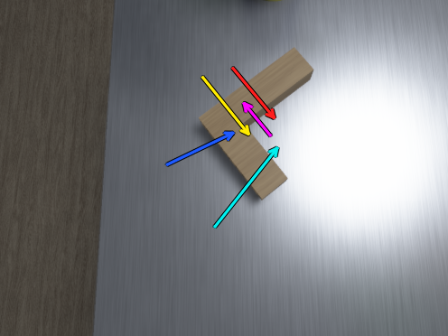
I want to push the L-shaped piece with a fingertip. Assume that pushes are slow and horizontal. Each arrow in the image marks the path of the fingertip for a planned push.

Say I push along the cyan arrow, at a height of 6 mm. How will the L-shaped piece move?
It slides, and turns counterclockwise by about 40° (seen from above).
